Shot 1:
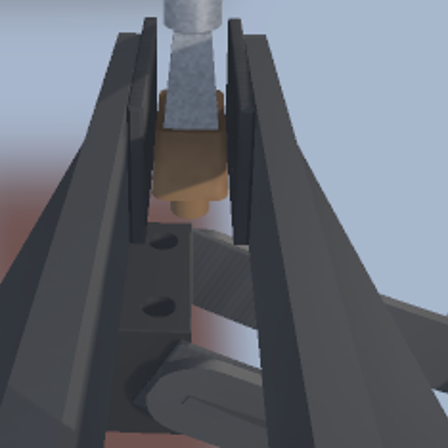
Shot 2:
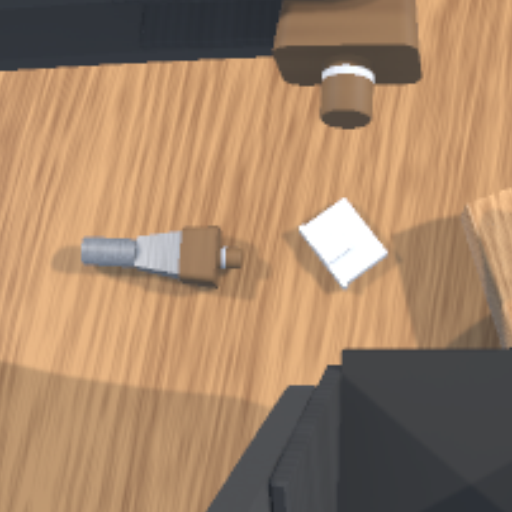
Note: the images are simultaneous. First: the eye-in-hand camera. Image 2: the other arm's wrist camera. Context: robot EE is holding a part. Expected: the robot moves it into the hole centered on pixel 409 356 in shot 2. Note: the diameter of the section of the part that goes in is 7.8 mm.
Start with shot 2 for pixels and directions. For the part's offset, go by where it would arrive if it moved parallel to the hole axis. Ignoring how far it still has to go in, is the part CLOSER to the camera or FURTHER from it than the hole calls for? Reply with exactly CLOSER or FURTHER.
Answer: CLOSER
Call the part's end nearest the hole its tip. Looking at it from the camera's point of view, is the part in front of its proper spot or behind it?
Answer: front
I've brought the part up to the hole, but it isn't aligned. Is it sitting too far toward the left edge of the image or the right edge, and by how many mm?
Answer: The left edge, 10 mm
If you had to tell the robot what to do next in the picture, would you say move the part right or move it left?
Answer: I'd say move it right.
